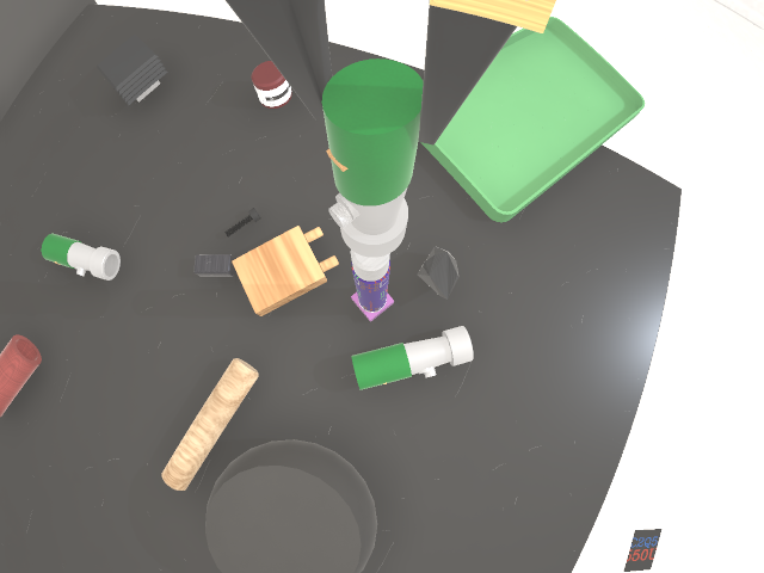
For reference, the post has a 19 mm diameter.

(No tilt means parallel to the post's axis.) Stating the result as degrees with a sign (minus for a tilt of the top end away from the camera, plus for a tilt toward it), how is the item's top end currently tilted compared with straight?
-2.1°
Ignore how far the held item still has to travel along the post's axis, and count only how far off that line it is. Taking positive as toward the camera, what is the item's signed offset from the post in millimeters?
-1.9 mm
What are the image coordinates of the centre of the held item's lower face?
x=373, y=226
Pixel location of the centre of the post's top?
x=370, y=250
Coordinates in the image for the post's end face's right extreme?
x=386, y=250
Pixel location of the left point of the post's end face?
x=354, y=251
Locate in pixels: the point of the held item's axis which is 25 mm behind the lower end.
x=373, y=200
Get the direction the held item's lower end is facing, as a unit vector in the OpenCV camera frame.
[-0.02, 0.25, 0.97]
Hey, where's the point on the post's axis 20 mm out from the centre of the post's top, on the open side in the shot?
x=369, y=237
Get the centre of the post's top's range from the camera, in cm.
20.5 cm
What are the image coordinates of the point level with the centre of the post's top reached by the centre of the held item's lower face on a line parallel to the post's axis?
x=373, y=246
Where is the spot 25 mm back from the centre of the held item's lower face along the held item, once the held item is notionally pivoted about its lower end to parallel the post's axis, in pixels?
x=372, y=203
